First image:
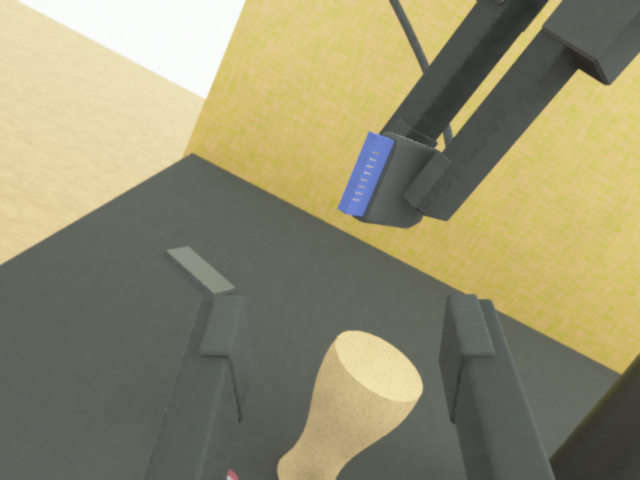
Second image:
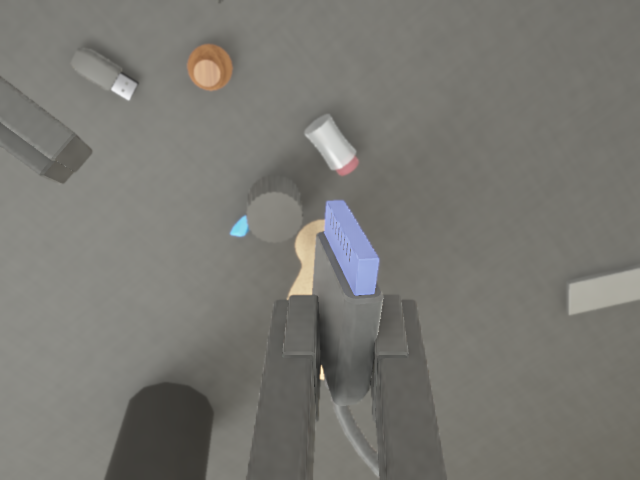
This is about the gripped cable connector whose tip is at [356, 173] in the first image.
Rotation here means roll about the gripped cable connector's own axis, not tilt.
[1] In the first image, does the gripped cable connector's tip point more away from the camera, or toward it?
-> toward
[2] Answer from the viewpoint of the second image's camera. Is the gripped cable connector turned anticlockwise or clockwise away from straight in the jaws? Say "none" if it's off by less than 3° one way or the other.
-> anticlockwise
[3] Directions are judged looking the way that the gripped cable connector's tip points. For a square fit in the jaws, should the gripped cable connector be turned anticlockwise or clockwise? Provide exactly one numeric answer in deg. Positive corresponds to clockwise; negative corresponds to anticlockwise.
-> -15
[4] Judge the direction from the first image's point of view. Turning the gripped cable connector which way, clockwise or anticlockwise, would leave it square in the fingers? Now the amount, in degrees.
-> 15° clockwise
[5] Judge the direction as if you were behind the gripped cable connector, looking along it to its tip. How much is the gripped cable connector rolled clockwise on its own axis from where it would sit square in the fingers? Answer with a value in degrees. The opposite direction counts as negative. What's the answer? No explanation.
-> 15
